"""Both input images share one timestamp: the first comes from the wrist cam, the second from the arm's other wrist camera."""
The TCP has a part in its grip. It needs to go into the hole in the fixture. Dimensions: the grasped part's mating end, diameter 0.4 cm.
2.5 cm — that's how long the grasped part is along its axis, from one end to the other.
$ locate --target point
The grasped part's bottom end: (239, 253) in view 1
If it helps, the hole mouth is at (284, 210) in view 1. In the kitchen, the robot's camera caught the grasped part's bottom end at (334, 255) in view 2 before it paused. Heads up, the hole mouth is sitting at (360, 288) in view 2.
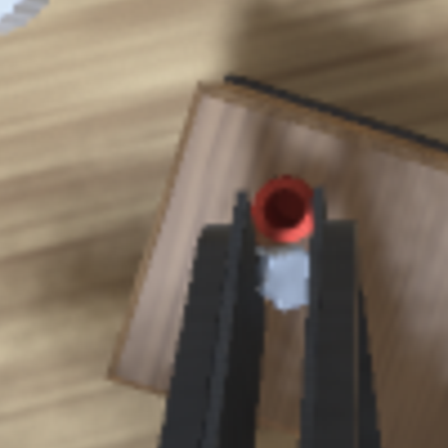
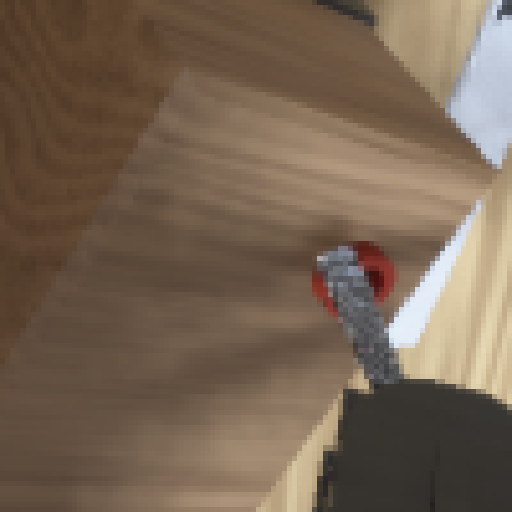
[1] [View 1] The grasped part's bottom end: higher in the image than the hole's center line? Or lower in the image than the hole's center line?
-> Lower
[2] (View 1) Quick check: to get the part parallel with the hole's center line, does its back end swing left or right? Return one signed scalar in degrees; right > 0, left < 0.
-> -22
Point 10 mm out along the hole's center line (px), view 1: (276, 218)
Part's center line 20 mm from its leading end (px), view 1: (282, 273)
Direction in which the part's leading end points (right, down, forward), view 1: [-0.44, -0.06, 0.89]
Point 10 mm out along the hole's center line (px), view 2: (409, 351)
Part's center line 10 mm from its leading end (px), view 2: (371, 344)
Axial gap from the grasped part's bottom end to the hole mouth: 1 mm
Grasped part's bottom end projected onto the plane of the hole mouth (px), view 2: (330, 250)
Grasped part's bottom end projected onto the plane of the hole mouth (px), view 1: (240, 252)
